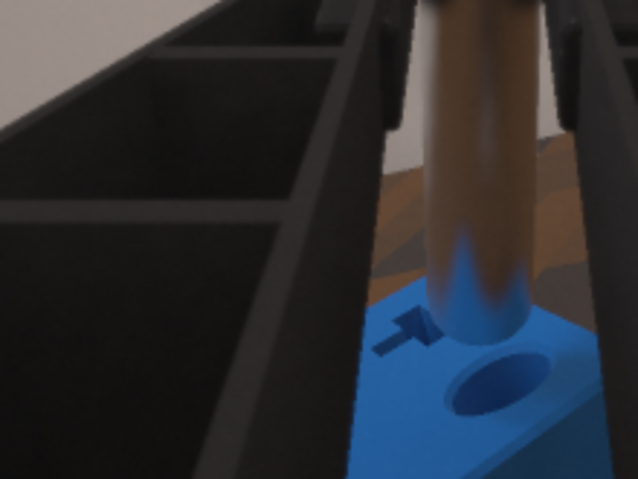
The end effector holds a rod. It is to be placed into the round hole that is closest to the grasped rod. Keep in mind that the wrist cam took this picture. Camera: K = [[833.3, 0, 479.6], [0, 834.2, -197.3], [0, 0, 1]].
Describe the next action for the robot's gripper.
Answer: Swing the rod's upper end 13.0° left and 32.7° away from the camera, pivoting on its bottom. Shift the rod 0.7 mm left and 5.3 mm away from the camera. Then push it straight in.
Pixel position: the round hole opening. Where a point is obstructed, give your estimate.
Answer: (499,376)
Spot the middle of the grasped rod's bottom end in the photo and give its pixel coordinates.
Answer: (480,299)
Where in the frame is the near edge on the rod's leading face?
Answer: (487,344)
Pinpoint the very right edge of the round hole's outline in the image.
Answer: (547,354)
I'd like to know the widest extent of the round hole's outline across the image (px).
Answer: 108
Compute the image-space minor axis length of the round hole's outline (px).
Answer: 50
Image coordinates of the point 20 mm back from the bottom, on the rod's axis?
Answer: (480,189)
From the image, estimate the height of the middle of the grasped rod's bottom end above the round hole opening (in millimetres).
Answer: 12.6
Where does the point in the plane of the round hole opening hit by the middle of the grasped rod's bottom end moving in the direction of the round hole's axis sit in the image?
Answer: (510,391)
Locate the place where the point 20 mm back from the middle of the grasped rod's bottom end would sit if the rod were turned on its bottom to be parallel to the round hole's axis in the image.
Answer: (434,160)
